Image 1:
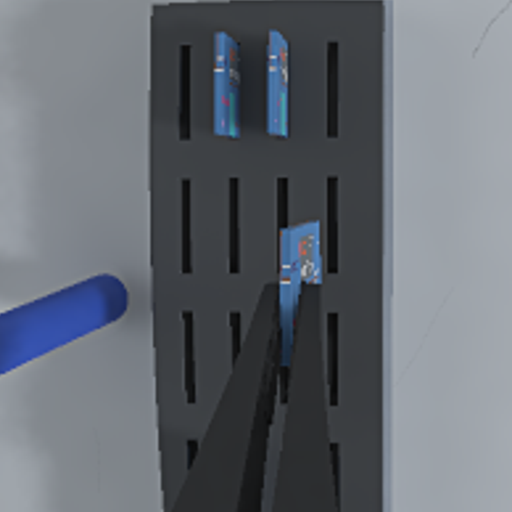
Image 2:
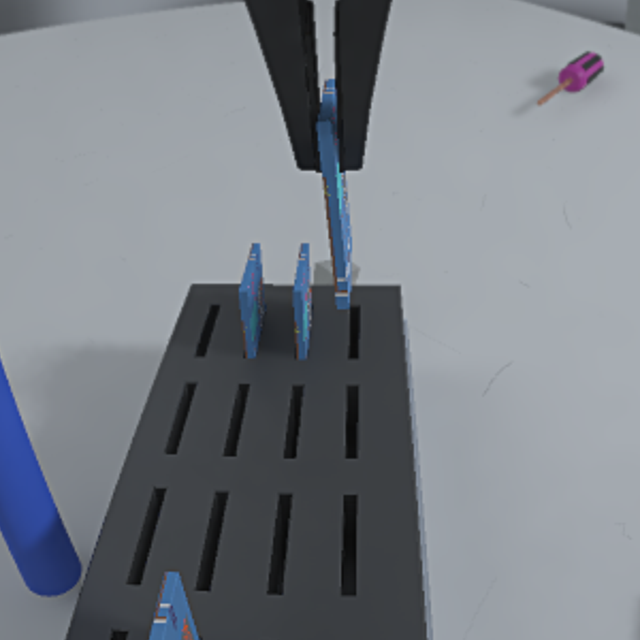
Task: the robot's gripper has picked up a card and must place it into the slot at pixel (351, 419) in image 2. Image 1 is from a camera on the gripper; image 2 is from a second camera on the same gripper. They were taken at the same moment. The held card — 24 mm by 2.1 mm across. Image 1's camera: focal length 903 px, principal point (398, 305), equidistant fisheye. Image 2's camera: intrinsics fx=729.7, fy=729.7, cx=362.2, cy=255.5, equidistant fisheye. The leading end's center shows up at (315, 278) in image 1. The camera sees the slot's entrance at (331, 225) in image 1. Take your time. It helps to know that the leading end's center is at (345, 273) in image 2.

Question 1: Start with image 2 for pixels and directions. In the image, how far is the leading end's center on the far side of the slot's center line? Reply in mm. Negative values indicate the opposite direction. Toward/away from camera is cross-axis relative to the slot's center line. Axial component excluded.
-9.1

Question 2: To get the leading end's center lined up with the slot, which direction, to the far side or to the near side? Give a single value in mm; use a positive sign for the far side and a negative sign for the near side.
9.1
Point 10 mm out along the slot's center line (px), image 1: (329, 227)
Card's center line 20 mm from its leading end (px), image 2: (334, 167)
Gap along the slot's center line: 42.2 mm
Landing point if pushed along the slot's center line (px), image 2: (347, 447)
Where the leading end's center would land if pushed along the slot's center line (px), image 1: (329, 260)
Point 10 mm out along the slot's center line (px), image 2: (351, 383)
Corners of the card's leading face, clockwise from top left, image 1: (309, 221), (319, 221), (320, 335), (311, 335)
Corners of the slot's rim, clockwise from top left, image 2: (346, 384), (358, 384), (357, 458), (344, 457)
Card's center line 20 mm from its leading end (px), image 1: (298, 290)
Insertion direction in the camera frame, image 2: [0.00, 0.88, 0.48]

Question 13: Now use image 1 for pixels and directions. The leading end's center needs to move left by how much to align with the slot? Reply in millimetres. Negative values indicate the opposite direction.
-0.8

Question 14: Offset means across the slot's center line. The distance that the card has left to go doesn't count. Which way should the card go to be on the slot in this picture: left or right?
right
